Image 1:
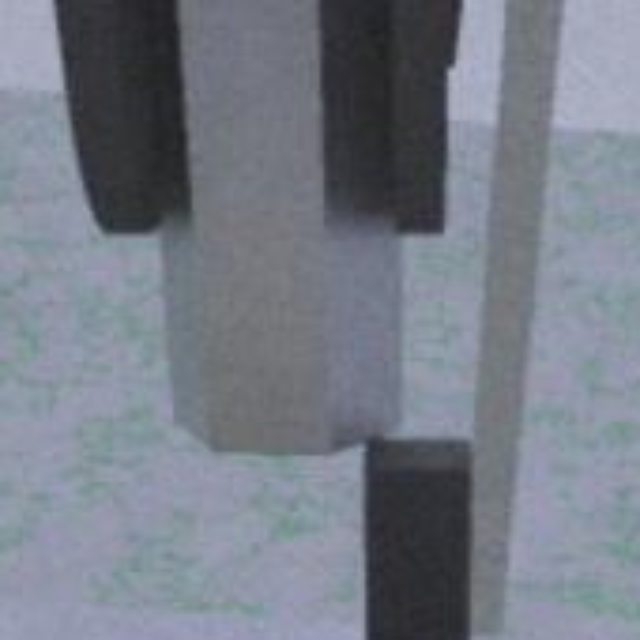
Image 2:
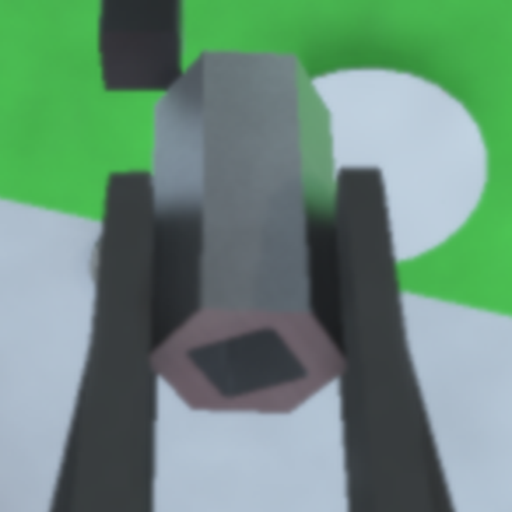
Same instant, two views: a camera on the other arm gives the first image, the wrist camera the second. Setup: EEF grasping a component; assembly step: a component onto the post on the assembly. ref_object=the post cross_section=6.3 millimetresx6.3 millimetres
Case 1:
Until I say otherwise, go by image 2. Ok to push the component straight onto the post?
Not yet. Roll the component 25 degrees clockwise, as seen from its rear end. Shift the component 8.2 mm left and 4.5 mm toward the camera. Then slide it straight on.

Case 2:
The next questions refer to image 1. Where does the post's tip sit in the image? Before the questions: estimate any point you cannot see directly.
(417, 453)

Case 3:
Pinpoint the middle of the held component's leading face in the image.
(287, 429)

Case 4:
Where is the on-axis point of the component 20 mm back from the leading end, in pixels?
(271, 57)

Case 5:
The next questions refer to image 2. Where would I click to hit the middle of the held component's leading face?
(243, 105)

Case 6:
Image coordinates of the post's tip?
(140, 62)

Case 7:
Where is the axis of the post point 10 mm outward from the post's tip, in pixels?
(136, 155)

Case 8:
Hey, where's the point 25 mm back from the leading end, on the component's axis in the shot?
(248, 361)

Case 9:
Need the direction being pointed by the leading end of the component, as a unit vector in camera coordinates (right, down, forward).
[-0.01, -0.75, 0.66]

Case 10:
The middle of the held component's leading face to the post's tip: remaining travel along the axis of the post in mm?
0.2 mm

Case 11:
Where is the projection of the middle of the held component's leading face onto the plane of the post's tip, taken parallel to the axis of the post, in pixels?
(243, 104)

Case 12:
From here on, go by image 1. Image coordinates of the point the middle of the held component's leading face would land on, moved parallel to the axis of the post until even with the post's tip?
(288, 431)
